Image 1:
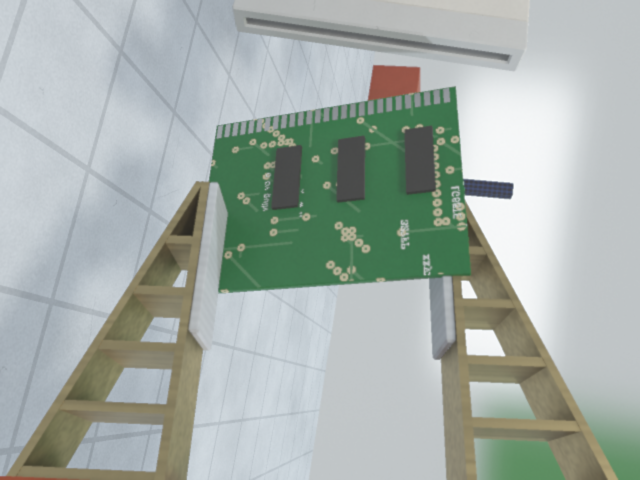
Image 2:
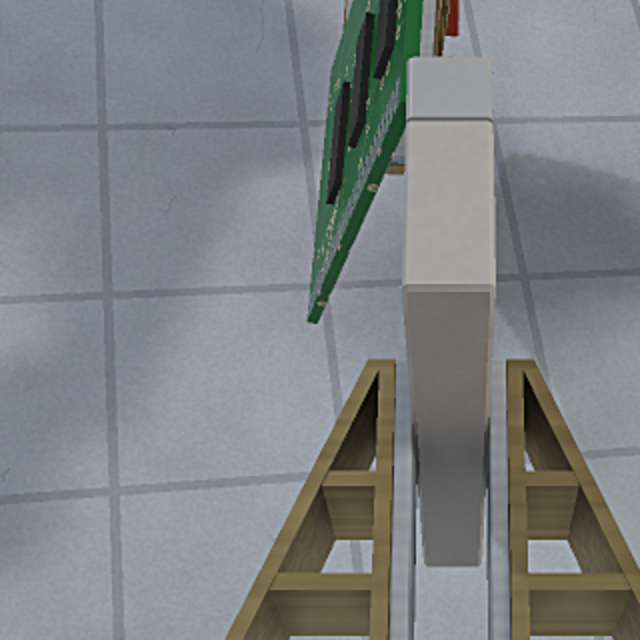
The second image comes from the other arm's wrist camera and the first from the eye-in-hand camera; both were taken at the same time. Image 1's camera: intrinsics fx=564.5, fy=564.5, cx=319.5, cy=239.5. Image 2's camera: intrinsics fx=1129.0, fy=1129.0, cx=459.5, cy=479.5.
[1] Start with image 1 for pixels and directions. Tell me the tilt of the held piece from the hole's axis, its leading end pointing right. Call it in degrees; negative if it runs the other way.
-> -8
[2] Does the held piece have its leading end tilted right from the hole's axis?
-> no
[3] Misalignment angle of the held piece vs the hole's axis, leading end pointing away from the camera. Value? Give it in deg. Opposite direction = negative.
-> 4
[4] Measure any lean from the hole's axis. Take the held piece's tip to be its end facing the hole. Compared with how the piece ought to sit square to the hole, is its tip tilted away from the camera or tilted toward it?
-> Away from the camera
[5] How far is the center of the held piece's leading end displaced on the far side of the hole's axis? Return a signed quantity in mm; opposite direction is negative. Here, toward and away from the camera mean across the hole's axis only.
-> 12.8
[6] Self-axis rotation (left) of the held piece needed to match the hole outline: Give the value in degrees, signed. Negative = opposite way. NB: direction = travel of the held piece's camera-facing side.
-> -17
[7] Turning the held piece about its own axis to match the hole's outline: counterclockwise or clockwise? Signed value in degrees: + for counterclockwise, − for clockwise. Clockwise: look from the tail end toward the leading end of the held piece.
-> -17
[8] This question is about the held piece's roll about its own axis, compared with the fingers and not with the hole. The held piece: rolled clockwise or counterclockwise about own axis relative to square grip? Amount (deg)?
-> counterclockwise, 17 deg
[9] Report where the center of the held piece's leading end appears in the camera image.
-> (329, 108)
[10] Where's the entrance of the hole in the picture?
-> (374, 40)
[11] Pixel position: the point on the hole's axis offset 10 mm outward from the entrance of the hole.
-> (367, 78)
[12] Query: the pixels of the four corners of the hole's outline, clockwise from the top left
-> (247, 18), (507, 55), (504, 62), (248, 25)
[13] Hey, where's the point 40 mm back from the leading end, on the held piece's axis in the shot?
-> (323, 274)
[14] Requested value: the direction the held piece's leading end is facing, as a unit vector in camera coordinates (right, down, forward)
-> [0.04, -0.90, 0.43]
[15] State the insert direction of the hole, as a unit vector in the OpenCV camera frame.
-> [0.19, -0.91, 0.38]
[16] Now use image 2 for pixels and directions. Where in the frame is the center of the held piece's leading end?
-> (351, 234)
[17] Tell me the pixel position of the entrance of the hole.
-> (452, 265)
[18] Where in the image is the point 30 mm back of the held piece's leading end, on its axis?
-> (369, 23)
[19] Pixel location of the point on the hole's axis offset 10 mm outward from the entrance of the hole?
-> (452, 192)
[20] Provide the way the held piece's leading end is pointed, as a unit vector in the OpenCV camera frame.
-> [-0.05, 0.96, -0.29]
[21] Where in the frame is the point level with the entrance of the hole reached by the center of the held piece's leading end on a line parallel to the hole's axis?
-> (347, 304)
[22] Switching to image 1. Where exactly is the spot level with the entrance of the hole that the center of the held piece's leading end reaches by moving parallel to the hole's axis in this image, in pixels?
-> (337, 73)
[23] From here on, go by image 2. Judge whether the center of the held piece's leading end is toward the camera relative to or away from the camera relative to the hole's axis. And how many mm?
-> away, 8.4 mm
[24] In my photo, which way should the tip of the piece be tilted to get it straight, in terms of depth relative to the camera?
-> Toward the camera
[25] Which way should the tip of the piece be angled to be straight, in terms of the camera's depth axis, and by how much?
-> Toward the camera, 9°
